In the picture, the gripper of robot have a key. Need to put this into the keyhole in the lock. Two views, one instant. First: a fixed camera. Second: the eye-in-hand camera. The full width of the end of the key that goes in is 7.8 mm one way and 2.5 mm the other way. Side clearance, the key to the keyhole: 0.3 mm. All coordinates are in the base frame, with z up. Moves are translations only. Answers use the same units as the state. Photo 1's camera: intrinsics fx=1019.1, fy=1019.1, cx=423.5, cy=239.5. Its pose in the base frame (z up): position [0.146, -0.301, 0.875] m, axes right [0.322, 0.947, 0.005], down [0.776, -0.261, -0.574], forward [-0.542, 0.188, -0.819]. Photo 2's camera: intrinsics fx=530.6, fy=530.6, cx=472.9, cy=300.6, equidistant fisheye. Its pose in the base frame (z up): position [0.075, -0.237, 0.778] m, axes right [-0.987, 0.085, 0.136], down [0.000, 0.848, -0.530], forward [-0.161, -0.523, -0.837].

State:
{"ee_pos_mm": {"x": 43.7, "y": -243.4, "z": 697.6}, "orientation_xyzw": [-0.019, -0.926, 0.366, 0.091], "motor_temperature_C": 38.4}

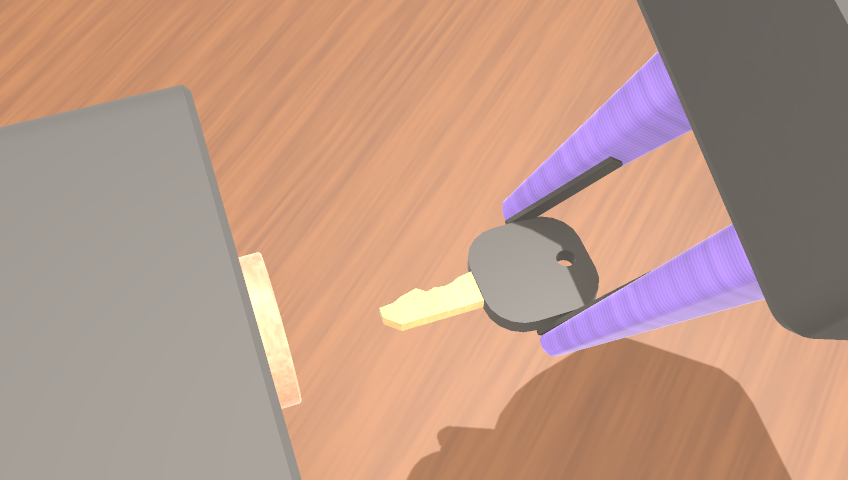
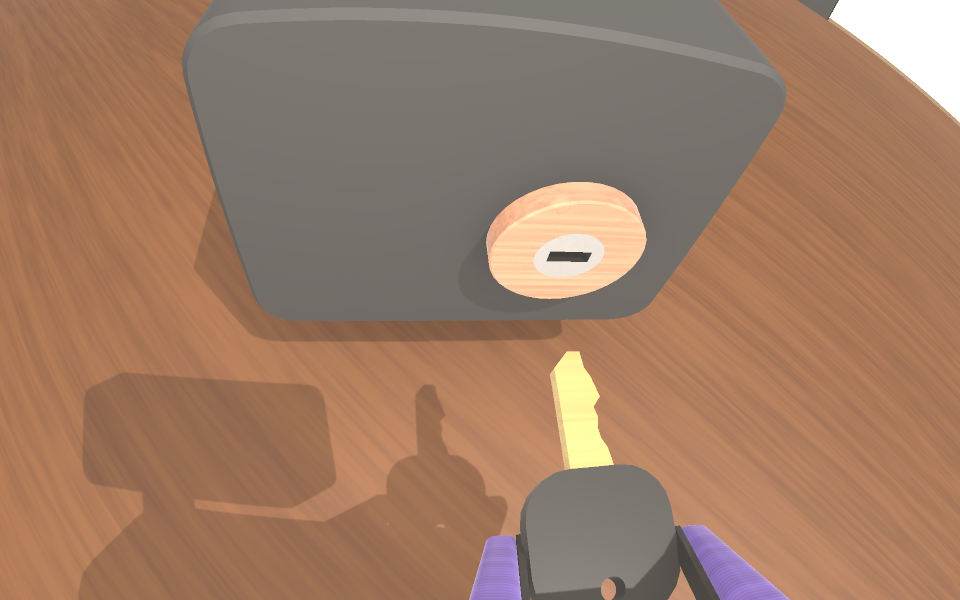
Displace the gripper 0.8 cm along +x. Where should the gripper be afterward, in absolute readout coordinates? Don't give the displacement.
{"x": 51.7, "y": -243.4, "z": 697.6}
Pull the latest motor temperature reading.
38.4 C
